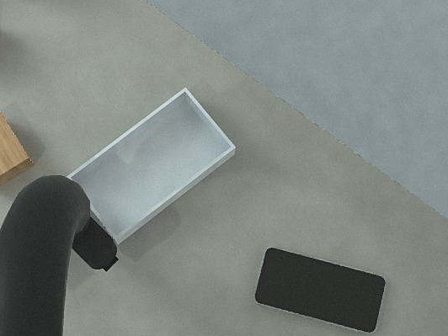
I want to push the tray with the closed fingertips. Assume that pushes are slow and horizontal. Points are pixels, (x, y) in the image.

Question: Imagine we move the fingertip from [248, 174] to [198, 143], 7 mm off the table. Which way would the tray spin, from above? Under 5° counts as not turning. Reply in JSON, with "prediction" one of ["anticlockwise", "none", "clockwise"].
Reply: {"prediction": "anticlockwise"}
